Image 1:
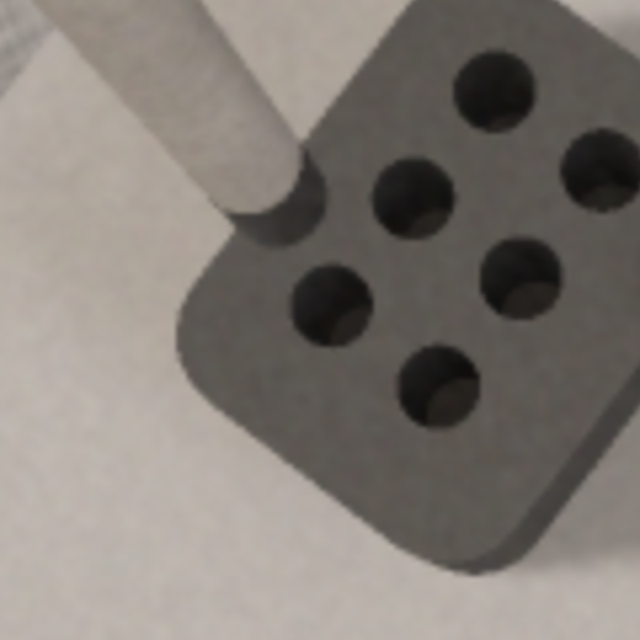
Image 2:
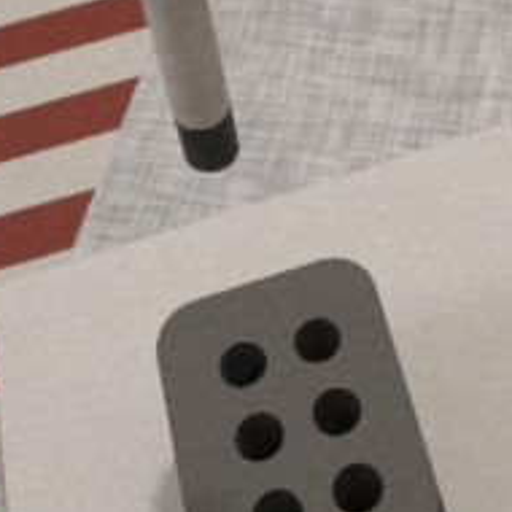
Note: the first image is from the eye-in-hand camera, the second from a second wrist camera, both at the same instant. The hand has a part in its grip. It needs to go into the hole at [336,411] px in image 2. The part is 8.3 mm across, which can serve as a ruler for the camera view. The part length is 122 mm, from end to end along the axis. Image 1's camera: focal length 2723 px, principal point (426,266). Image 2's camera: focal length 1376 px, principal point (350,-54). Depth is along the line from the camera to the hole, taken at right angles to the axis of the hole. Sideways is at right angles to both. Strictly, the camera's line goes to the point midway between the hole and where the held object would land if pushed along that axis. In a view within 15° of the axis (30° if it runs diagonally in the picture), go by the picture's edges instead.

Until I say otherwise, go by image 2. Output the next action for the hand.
Swing the part's top 5° left and 3° farther from the camera, pivoting on its leading end. Move the part 2.8 mm right and 12.4 mm closer to the camera. Then guide it straight in.
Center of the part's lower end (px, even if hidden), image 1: (279,201)
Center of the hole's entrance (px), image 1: (413,198)
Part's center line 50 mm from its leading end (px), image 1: (123,4)
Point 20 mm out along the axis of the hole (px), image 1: (393,164)
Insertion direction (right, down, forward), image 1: [0.09, 0.14, 0.98]
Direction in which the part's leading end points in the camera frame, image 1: [0.15, 0.23, 0.96]
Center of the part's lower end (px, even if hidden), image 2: (212,152)
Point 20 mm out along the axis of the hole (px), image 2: (317,362)
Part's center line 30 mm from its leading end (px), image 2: (181,27)
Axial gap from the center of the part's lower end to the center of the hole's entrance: 69.4 mm
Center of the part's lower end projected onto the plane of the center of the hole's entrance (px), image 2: (298,359)
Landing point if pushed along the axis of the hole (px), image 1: (376,311)
